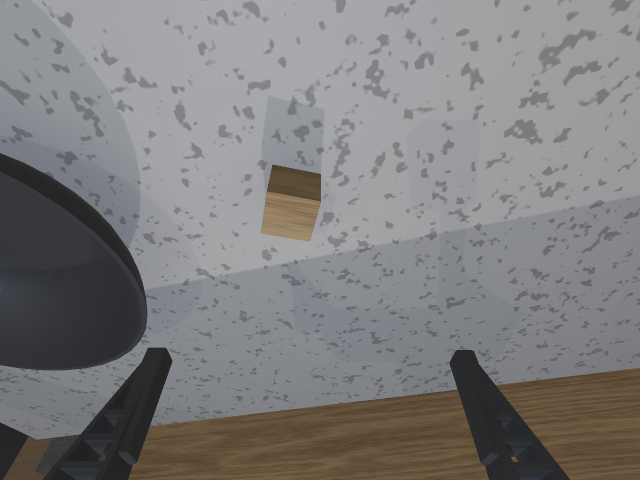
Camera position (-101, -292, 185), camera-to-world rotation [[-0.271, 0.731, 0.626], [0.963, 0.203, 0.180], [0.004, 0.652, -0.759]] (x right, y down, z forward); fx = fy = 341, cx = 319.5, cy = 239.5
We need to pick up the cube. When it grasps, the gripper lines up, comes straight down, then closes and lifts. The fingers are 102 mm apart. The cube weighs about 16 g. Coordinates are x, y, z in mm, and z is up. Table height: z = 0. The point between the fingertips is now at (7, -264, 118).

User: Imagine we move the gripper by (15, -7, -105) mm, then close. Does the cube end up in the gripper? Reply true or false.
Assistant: true
